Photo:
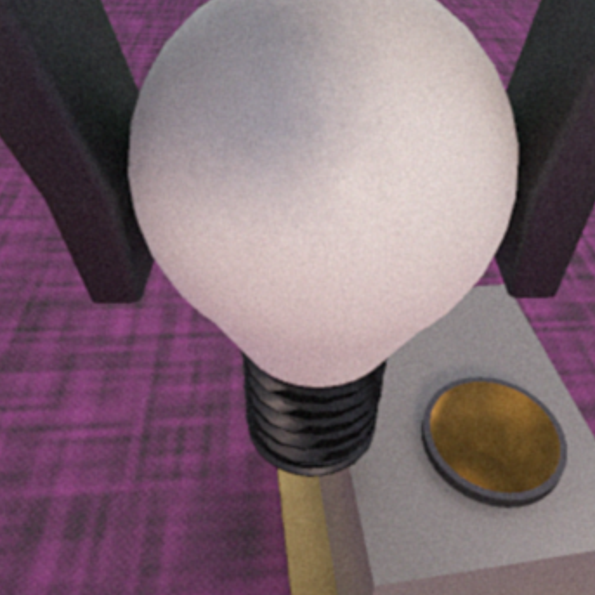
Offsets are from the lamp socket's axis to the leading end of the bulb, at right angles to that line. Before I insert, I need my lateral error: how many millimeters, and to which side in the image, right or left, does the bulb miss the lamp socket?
36.6 mm, left
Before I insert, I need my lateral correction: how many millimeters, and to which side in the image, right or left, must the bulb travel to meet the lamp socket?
36.6 mm, right
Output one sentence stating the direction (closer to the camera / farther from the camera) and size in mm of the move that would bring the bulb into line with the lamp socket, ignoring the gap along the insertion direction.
Move it 13.3 mm farther from the camera.
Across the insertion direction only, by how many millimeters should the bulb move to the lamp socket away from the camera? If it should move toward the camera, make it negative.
+13.3 mm
